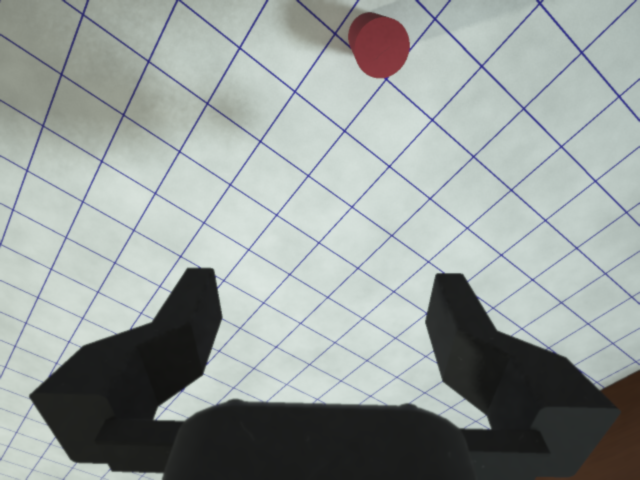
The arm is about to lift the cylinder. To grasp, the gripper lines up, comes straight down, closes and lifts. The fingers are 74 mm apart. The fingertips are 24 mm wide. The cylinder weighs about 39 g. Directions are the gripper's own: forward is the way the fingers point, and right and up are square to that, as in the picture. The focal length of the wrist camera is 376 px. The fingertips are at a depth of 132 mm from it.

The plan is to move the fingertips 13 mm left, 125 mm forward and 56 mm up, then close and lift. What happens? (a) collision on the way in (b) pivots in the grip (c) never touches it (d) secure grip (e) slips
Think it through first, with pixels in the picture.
Open fingertips: (239, 67) and (373, 69)
Their height above the table: 57 mm
Way in: a finger hits the cylinder at (388, 77).
Answer: a
